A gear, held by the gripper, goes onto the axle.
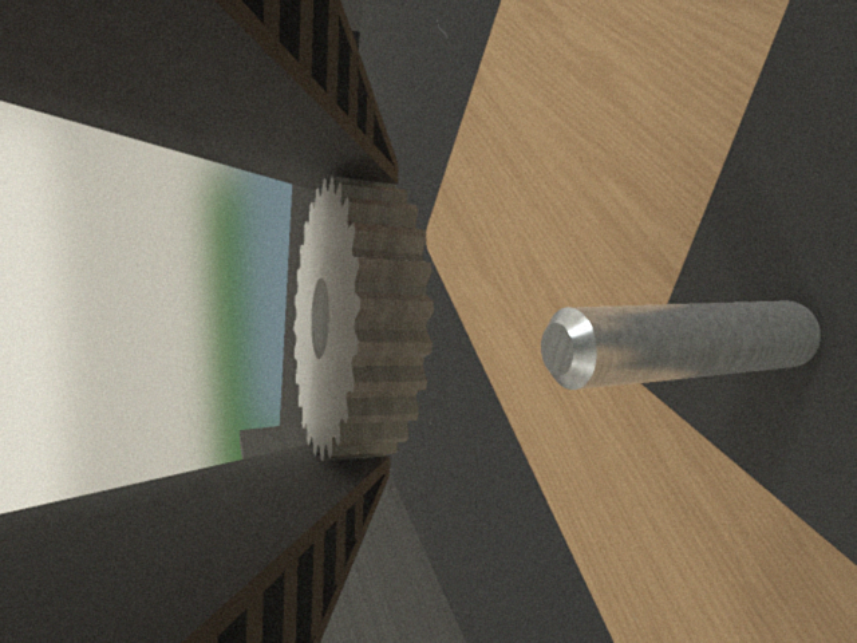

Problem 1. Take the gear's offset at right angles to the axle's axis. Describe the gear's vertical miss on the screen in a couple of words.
Too far up
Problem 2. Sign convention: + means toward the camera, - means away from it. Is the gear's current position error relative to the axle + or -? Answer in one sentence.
The error is -.
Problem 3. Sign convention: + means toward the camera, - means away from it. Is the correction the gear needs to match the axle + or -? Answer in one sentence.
The correction is +.
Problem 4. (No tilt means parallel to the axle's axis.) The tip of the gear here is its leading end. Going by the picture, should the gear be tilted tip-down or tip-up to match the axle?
tip-up
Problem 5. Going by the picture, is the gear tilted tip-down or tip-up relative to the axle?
tip-down
